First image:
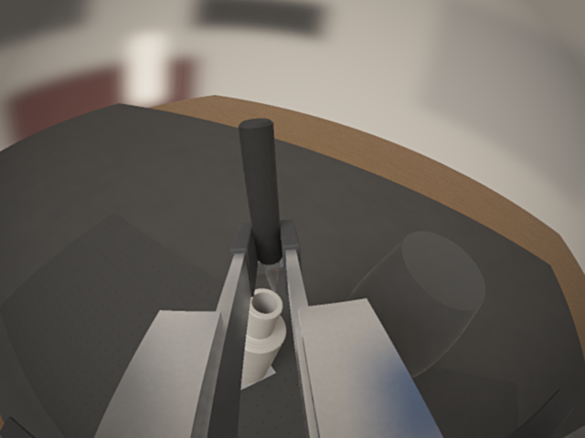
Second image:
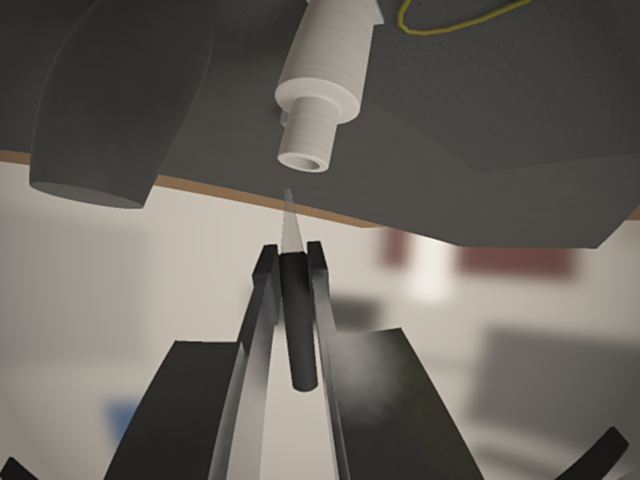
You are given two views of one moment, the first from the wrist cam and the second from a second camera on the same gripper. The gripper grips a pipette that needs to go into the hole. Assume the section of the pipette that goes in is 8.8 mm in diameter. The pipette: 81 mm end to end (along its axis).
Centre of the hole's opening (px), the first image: (264, 302)
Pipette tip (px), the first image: (274, 291)
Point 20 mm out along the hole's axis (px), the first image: (271, 279)
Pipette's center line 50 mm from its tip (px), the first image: (263, 205)
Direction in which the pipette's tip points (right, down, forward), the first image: [0.03, 0.82, 0.58]
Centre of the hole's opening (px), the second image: (302, 163)
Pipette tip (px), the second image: (288, 189)
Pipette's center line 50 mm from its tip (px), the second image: (298, 319)
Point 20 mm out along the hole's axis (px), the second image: (291, 213)
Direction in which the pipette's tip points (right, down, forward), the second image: [-0.08, -1.00, 0.01]
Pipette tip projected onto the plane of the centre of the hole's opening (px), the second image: (294, 162)
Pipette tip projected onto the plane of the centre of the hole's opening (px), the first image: (270, 303)

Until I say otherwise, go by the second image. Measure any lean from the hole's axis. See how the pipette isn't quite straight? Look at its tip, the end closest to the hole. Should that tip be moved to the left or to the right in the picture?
Right

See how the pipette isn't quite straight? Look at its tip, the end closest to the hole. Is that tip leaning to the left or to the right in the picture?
Left
